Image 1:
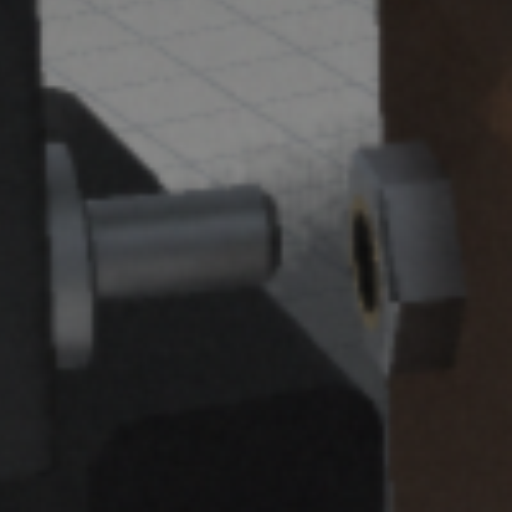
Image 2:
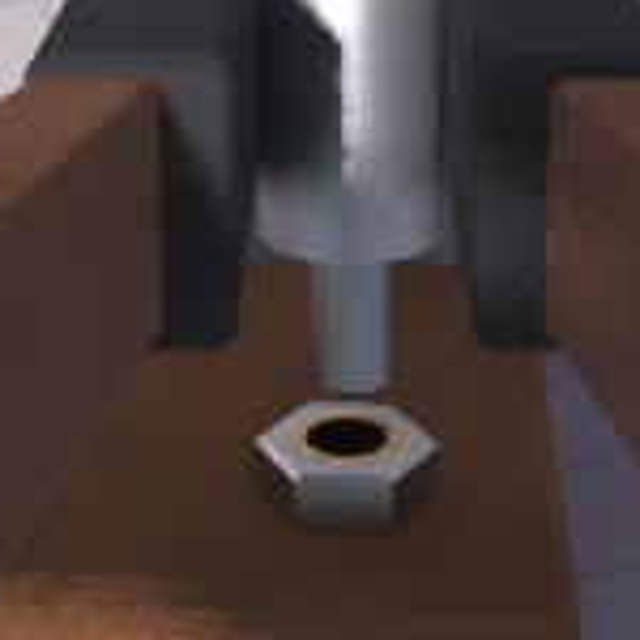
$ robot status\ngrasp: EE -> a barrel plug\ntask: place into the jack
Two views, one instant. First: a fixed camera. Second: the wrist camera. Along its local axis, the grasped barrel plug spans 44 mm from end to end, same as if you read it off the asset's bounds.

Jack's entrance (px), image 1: (365, 262)
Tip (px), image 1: (274, 232)
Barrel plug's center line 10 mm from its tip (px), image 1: (91, 252)
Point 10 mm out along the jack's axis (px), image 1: (183, 281)
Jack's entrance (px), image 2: (346, 437)
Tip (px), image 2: (350, 385)
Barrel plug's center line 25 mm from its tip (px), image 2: (351, 20)
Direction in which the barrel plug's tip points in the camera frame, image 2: [0.00, 0.98, 0.22]
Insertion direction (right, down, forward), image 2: [0.00, 0.98, 0.22]
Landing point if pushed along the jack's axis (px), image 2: (350, 452)
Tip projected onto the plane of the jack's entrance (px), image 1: (363, 222)
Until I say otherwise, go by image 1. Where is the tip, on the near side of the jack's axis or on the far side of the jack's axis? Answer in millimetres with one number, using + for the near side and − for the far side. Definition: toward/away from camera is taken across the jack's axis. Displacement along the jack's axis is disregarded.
+0.5
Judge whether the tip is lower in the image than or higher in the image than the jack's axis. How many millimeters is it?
Higher, 2.1 mm
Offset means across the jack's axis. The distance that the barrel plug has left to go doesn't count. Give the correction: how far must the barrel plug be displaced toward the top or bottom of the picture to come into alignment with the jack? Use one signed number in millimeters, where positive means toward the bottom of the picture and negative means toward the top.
+2.1 mm
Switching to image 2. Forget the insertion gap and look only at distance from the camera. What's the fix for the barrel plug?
Move it away from the camera.
